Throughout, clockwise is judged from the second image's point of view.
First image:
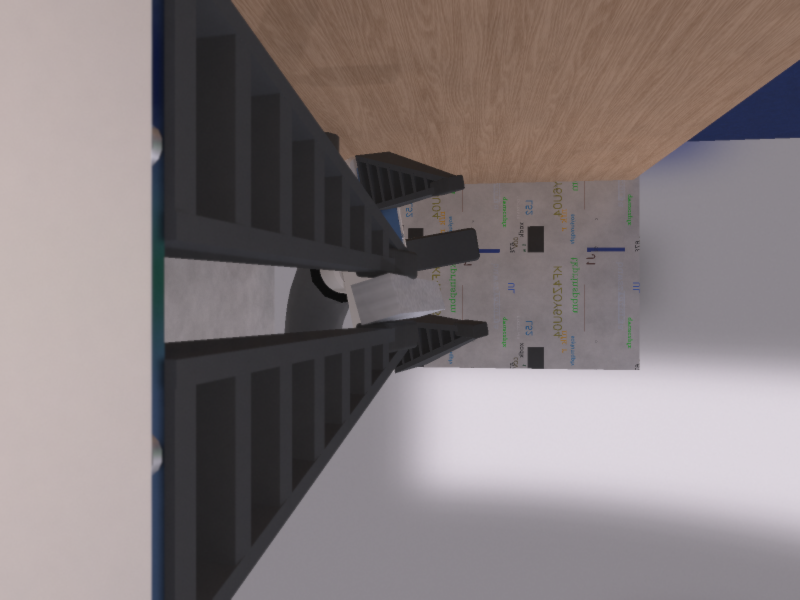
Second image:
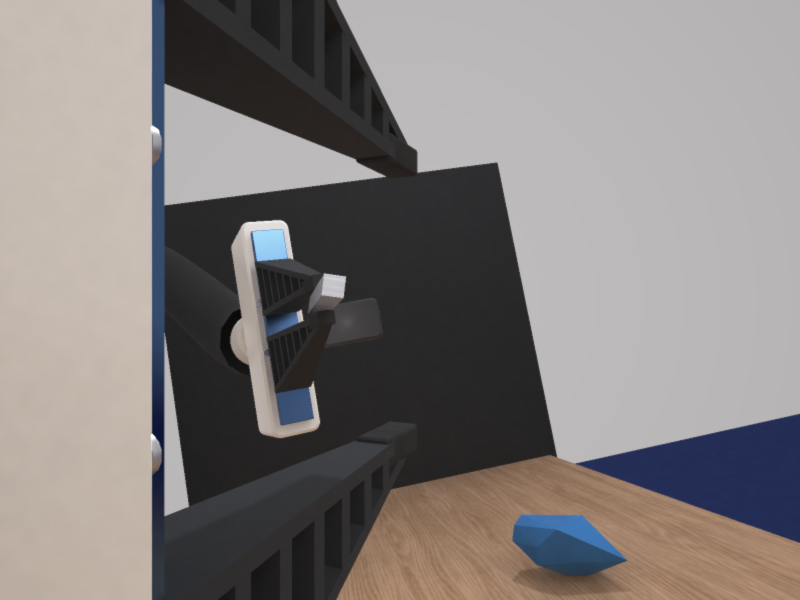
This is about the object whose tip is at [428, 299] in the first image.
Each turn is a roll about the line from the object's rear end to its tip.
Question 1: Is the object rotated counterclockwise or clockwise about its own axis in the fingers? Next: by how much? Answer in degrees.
clockwise, 16 degrees
